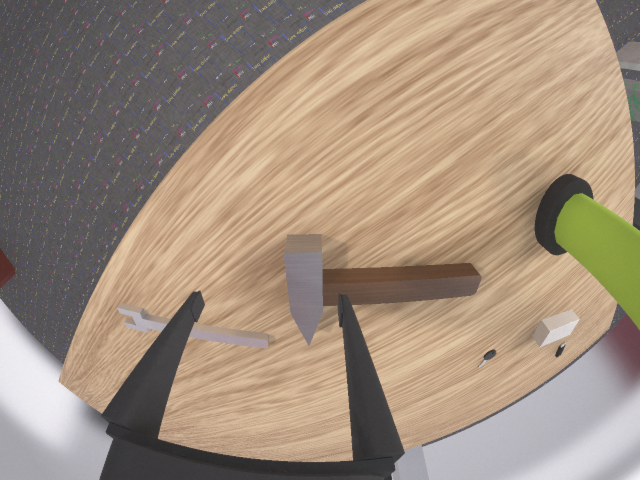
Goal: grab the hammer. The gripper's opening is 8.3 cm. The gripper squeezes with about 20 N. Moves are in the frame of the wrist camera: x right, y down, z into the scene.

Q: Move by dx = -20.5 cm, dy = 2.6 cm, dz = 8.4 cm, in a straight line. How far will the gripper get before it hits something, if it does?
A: All the way
